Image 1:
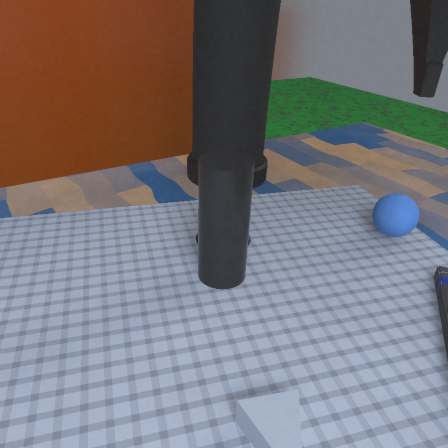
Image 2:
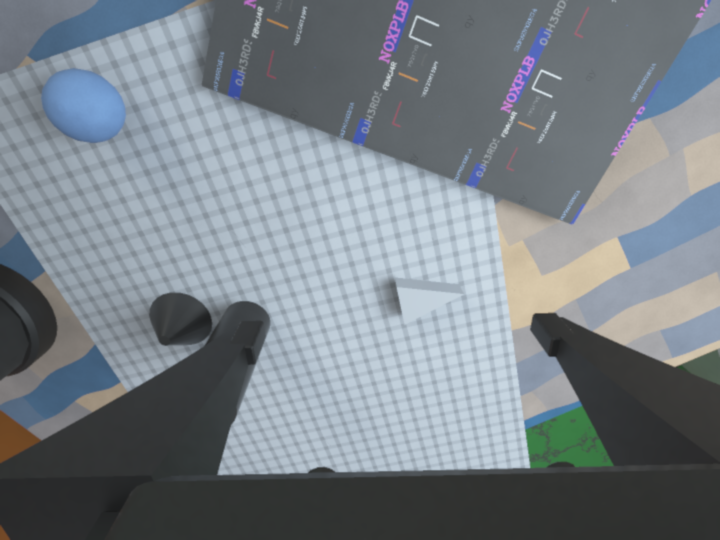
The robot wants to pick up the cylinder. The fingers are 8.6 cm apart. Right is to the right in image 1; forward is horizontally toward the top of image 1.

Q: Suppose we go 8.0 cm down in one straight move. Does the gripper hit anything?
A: No.
